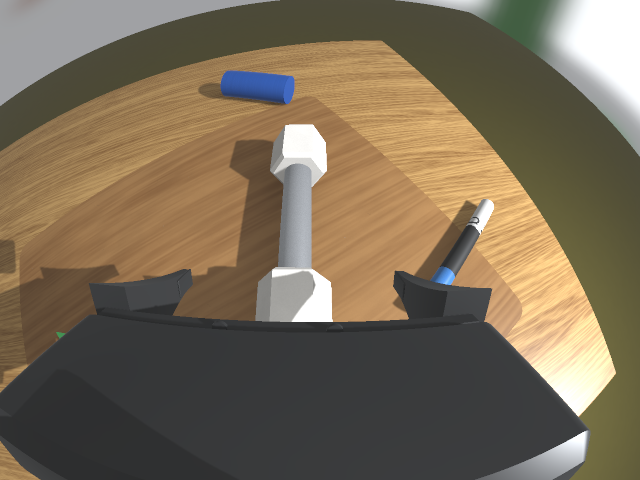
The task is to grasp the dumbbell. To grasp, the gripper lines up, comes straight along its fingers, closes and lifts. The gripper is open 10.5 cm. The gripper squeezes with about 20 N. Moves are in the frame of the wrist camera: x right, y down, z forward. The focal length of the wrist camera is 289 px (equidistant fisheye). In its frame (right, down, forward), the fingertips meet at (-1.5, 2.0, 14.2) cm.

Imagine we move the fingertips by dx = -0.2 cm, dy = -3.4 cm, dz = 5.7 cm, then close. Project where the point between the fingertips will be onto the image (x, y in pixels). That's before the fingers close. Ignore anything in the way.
(296, 219)

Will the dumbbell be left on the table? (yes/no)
yes

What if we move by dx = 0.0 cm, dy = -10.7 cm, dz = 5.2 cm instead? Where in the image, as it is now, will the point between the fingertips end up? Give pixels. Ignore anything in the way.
(299, 117)

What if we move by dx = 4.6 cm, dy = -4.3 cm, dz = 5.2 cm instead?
(365, 205)

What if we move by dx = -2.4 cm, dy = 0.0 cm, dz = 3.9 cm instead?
(258, 270)

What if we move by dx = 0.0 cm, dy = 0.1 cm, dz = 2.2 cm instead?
(294, 275)
